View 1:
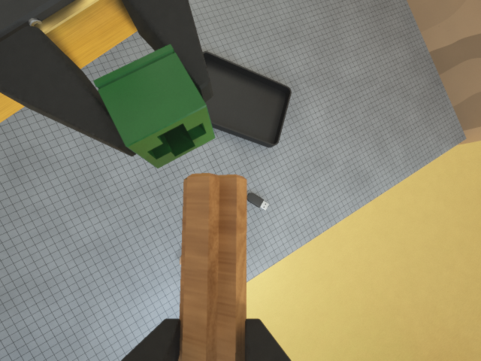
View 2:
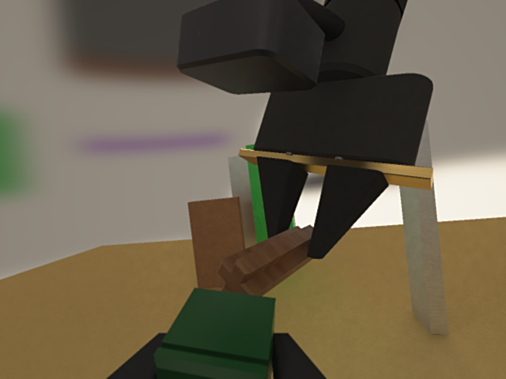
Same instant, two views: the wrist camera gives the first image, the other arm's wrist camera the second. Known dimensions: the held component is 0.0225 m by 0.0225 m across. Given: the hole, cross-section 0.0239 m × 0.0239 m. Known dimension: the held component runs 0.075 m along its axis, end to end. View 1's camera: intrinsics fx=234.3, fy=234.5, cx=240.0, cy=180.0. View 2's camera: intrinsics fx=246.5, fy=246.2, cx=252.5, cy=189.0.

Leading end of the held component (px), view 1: (215, 176)
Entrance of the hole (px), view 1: (178, 141)
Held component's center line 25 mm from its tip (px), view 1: (213, 243)
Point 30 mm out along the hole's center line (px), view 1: (213, 206)
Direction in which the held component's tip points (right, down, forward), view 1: [0.01, -1.00, 0.10]
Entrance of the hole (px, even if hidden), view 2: (234, 325)
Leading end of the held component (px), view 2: (232, 283)
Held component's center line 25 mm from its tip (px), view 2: (264, 264)
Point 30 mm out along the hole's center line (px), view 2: (249, 277)
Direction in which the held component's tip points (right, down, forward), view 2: [-0.64, 0.11, -0.76]
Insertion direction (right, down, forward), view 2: [-0.17, 0.27, -0.95]
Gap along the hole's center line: 20.5 mm
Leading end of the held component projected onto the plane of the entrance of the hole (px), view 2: (219, 317)
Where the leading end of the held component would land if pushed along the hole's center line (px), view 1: (190, 132)

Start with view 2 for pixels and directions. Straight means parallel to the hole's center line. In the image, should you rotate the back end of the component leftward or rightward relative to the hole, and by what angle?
Leftward, 30°

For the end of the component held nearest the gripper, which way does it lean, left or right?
right

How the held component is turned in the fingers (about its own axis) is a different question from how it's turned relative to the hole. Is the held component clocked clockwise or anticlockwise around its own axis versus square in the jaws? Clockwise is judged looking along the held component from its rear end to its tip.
Anticlockwise

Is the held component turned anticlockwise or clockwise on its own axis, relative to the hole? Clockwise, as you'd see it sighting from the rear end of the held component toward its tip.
Anticlockwise

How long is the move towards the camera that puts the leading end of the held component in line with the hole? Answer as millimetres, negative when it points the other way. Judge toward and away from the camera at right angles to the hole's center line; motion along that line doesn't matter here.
-1.0

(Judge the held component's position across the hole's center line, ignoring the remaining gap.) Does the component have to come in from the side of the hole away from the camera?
No

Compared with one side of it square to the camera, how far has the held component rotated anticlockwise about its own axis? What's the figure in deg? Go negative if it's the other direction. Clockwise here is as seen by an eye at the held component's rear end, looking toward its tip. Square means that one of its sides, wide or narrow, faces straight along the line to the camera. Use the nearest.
-22

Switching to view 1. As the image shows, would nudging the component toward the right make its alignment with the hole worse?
Yes

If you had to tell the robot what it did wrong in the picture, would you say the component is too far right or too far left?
I'd say it's too far right.
